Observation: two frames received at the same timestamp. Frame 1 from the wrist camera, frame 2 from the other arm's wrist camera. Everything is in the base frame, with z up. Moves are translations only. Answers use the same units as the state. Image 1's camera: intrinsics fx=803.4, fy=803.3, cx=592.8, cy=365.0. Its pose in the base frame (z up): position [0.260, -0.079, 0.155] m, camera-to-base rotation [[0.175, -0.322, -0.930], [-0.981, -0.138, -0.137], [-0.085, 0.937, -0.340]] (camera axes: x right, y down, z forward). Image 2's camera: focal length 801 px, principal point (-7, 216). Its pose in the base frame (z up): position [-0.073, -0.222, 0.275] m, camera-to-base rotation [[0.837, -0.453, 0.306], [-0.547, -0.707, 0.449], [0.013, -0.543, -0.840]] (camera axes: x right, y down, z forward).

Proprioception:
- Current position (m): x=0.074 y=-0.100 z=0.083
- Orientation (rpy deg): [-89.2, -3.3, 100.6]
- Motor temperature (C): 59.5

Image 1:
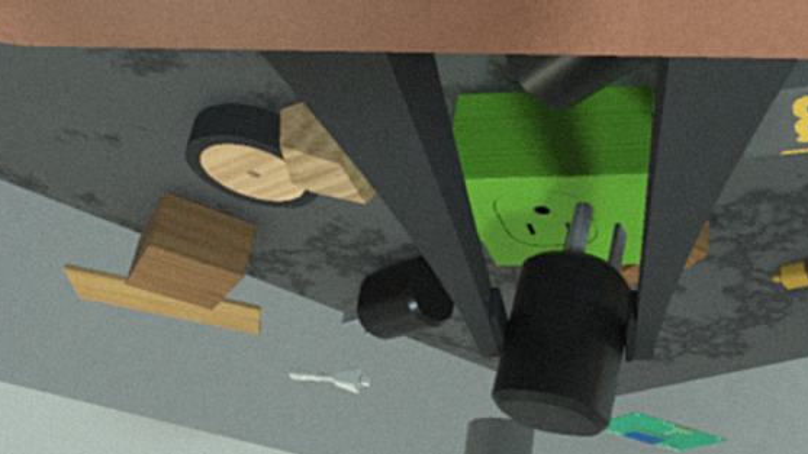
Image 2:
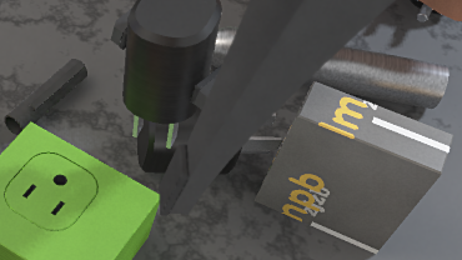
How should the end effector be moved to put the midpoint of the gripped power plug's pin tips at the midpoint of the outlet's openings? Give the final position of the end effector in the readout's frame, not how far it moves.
x=0.034 y=-0.091 z=0.063
